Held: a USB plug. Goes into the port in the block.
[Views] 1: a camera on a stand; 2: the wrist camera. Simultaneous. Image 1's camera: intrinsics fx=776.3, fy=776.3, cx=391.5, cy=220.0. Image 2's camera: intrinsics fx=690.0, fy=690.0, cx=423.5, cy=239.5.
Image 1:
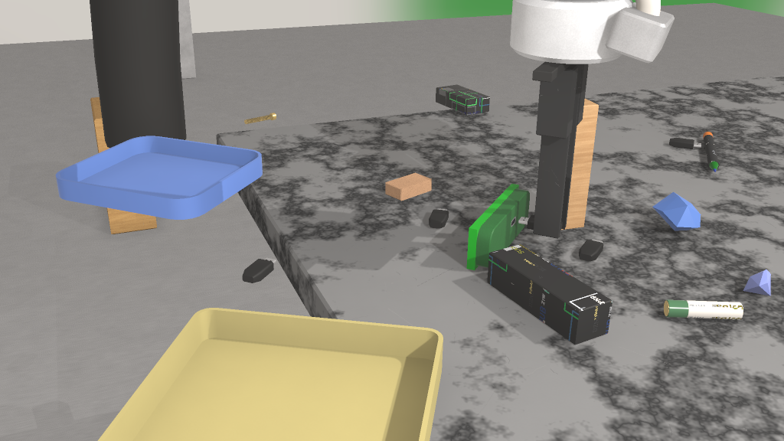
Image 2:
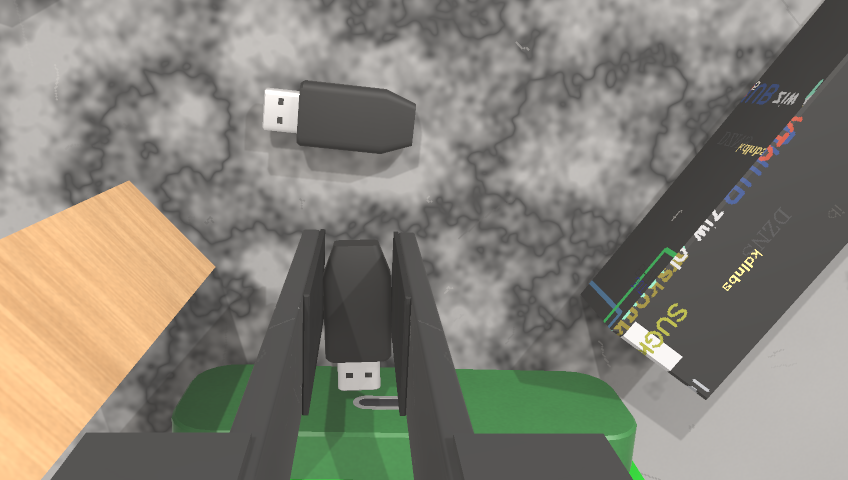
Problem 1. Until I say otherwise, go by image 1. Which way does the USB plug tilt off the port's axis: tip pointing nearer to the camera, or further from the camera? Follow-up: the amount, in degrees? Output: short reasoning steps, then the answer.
If it were straight, the USB plug would be seen about 76° from end-on
It's seen about 78° from end-on
Its rear end leans 78 - 76 = 2° further from the camera, so its tip points nearer to the camera
=> 2° nearer
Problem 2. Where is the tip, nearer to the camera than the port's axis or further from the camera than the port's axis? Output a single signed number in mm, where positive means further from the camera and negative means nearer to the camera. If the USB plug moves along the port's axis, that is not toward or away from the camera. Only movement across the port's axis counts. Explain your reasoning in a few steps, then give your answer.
Image 1: tip at (519, 219), port at (513, 221)
Image 2: tip at (359, 388), port at (381, 402)
Let g be the gap along the axis, d the offset away from image 1's camera, and s the offset downward in image 1
s ≈ -2.2 mm
In image 1 it looks 4.2 mm out along the axis: 0.97 g + 0.25 d = 4.2
In image 2 it looks -4.5 mm across the axis (right is positive): -0.92 d + 0.4 s = -4.5
Solving: g = 3.3 mm, d = 3.9 mm
=> 3.9
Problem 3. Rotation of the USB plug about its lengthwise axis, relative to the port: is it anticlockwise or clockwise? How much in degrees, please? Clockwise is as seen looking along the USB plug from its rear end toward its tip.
1° anticlockwise
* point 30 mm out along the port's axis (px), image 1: (554, 229)
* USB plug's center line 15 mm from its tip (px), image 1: (540, 223)
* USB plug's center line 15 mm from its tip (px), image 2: (357, 316)
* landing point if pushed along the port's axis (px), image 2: (358, 403)
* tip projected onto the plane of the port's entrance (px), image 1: (515, 219)
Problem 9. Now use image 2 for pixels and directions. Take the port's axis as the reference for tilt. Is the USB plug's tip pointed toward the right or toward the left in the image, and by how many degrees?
Toward the right, 3°
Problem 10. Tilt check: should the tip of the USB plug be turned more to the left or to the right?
left
